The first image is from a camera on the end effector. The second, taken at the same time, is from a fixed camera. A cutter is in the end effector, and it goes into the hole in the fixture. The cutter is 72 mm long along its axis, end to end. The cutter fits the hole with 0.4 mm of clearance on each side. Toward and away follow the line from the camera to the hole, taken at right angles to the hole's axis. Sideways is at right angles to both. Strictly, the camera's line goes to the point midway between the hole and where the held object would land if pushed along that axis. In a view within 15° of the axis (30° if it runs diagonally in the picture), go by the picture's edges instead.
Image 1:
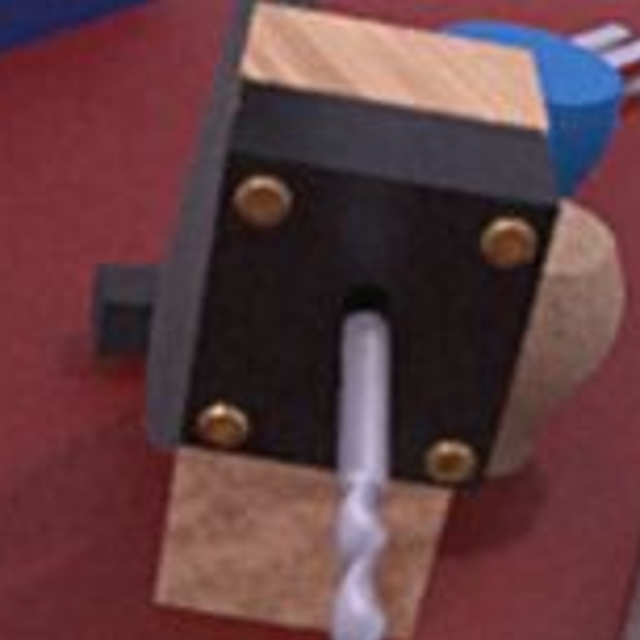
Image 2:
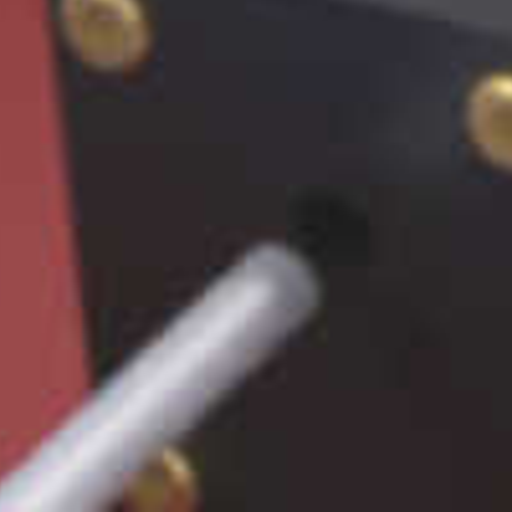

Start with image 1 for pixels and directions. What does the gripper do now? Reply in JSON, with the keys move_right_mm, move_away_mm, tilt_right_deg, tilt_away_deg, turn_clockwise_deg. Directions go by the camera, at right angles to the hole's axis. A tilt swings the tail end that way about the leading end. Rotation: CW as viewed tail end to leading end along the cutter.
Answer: {"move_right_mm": 0.1, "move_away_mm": -0.2, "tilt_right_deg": 0, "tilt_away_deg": 0, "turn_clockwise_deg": 0}
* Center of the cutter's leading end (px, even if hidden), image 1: [365, 328]
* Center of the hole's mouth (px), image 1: [367, 303]
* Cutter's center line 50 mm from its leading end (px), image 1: [359, 609]
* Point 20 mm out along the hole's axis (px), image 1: [364, 395]
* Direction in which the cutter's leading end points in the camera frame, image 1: [0.01, -0.31, 0.95]
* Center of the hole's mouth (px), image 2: [333, 232]
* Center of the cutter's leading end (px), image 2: [286, 278]
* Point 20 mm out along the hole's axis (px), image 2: [160, 392]
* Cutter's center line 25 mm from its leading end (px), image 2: [66, 483]
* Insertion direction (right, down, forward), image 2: [0.50, -0.40, 0.77]
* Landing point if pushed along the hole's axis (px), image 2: [332, 235]
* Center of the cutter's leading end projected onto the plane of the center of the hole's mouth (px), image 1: [366, 305]
